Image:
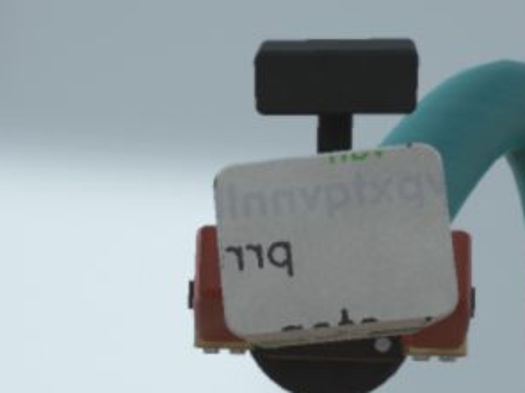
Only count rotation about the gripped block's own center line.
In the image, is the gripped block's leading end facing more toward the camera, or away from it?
toward

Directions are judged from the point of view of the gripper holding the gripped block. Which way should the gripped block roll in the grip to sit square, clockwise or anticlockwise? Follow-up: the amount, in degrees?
7° anticlockwise
